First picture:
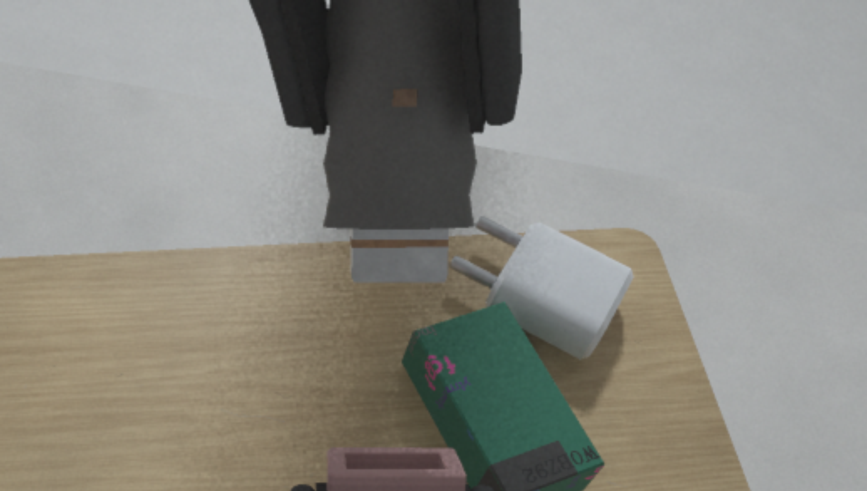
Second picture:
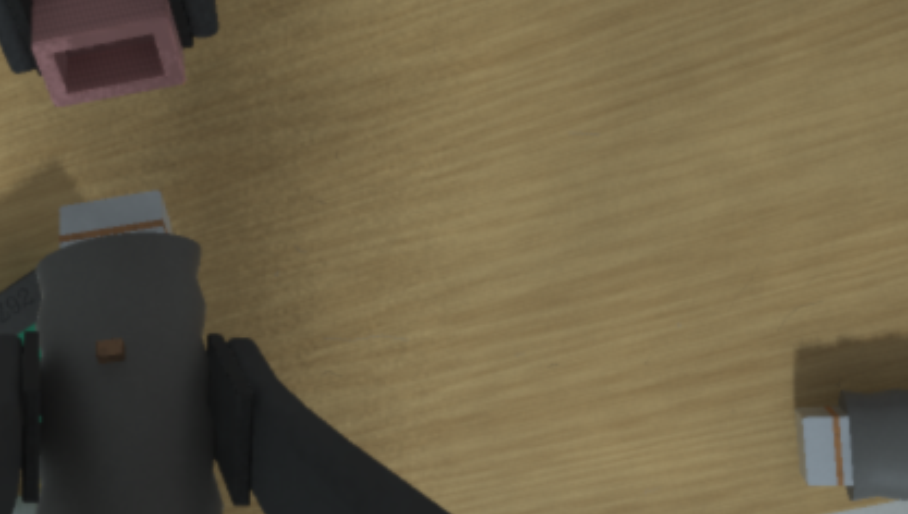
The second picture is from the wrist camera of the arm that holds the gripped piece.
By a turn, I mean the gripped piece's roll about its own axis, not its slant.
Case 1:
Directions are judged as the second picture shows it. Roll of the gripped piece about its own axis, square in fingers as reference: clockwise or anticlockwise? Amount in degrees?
Anticlockwise, 16 deg

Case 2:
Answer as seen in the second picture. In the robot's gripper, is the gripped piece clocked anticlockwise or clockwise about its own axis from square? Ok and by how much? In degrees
Anticlockwise, 16 deg

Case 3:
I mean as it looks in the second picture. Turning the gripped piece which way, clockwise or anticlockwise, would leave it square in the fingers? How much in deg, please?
Clockwise, 16 deg
